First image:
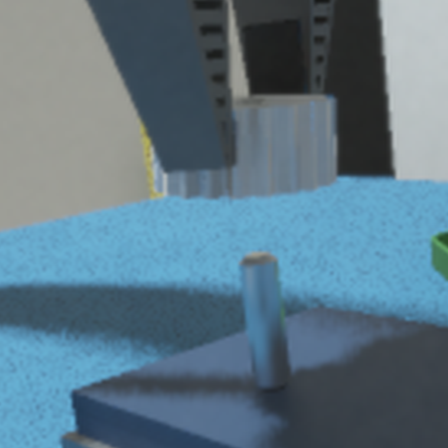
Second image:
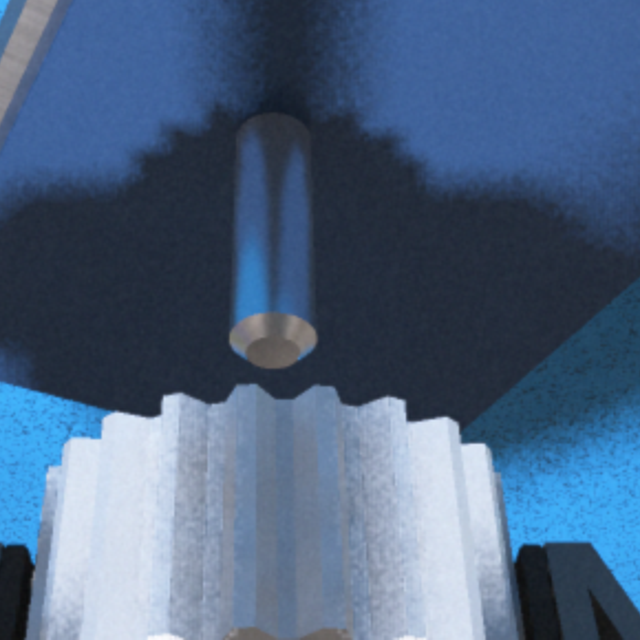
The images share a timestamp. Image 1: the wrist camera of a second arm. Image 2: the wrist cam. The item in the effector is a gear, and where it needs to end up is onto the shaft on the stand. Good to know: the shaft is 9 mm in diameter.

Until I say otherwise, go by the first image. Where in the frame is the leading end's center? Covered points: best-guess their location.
[245, 184]
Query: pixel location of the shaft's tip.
[257, 253]
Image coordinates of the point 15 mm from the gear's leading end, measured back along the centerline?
[241, 116]
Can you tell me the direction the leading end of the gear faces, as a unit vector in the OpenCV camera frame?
[0.06, 0.96, 0.29]
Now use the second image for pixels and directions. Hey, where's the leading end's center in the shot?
[273, 495]
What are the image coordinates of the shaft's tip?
[272, 352]
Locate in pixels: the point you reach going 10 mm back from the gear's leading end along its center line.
[274, 610]
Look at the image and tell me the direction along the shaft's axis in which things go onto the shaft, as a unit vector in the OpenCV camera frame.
[0.00, -0.68, 0.73]
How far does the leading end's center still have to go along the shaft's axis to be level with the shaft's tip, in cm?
1.59 cm
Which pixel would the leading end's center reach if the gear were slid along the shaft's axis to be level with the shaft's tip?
[273, 348]
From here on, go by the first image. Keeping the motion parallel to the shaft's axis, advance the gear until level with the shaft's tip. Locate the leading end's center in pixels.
[254, 253]
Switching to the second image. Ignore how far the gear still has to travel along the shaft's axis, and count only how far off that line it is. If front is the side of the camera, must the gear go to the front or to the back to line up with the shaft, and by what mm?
To the back, 0.7 mm.
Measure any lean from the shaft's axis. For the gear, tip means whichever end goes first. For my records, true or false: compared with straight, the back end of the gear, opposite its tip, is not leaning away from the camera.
False
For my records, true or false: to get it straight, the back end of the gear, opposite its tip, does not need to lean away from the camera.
True
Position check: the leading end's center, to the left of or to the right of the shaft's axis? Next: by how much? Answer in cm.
Right, 0.01 cm
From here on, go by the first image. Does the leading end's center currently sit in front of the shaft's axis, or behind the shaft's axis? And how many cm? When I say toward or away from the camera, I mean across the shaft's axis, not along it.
Behind, 0.04 cm
